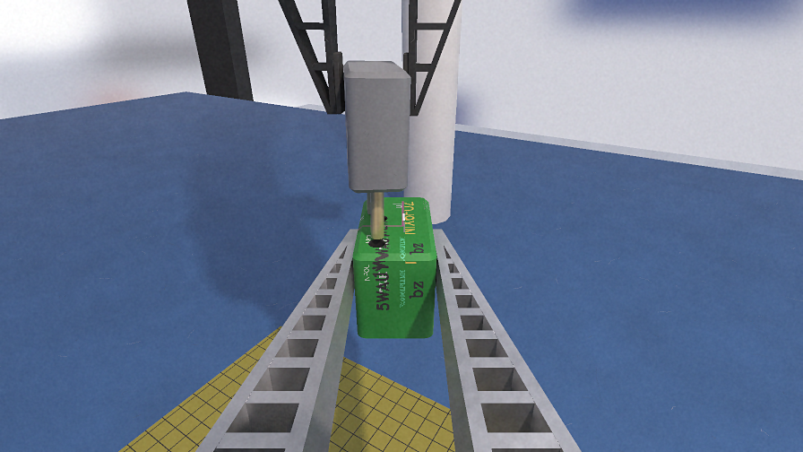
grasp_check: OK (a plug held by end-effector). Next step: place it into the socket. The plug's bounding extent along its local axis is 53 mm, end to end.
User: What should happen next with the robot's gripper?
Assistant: Roll the plug 8° clockwise, as seen from its tail end. Shift the plug 1.1 mm to the right and 2.5 mm toward the viewer. Then slide it straight in.
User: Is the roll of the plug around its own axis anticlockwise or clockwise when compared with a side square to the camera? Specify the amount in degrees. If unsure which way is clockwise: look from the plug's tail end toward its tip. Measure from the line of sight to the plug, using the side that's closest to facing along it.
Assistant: Anticlockwise, 4°
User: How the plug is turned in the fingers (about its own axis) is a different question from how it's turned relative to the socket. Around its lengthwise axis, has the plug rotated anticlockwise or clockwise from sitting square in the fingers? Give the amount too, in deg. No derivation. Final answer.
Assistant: Anticlockwise, 14°
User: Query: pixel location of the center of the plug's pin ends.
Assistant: (375, 225)
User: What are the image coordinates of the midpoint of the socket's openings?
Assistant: (378, 230)
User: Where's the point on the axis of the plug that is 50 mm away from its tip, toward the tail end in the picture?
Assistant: (373, 75)
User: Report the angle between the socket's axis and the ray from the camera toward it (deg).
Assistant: 63°
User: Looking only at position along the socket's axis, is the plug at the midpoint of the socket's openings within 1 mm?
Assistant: Yes
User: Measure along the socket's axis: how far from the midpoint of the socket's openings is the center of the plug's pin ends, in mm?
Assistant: 0.8 mm
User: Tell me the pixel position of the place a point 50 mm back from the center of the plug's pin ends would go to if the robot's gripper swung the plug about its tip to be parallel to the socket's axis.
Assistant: (370, 75)
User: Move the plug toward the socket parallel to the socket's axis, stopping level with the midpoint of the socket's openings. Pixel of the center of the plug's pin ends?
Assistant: (375, 226)
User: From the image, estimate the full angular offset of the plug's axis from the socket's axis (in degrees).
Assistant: 1°
